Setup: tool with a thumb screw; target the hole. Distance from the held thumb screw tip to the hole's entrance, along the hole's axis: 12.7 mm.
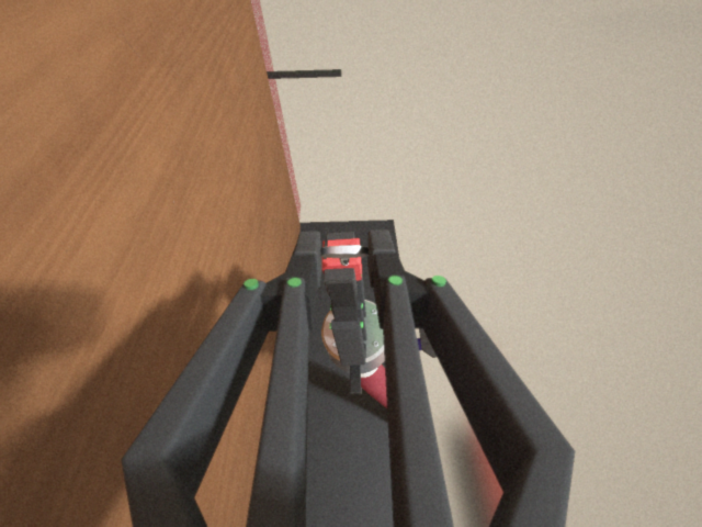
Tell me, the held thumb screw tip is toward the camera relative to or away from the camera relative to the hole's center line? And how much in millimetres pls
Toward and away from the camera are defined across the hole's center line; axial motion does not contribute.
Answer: toward, 20.4 mm

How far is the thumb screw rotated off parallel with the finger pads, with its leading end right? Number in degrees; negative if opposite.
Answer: 0

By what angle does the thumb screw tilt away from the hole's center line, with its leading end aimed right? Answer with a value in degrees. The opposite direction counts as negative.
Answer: -2

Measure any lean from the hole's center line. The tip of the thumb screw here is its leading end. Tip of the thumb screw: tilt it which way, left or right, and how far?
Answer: 2° to the right

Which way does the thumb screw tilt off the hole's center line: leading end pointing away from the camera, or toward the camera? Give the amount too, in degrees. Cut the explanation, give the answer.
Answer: away, 31 degrees

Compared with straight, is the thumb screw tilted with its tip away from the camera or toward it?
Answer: It's tilted with its tip away from the camera.

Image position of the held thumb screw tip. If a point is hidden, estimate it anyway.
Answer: (344, 261)

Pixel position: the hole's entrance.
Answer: (347, 247)

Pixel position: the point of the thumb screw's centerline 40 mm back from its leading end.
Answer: (344, 249)

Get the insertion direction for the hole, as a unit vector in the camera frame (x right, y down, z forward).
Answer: [0.12, 0.61, 0.79]

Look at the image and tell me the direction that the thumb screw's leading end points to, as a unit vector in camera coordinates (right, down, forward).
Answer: [0.00, 0.13, 0.99]

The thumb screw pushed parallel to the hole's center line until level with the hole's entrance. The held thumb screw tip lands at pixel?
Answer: (347, 273)
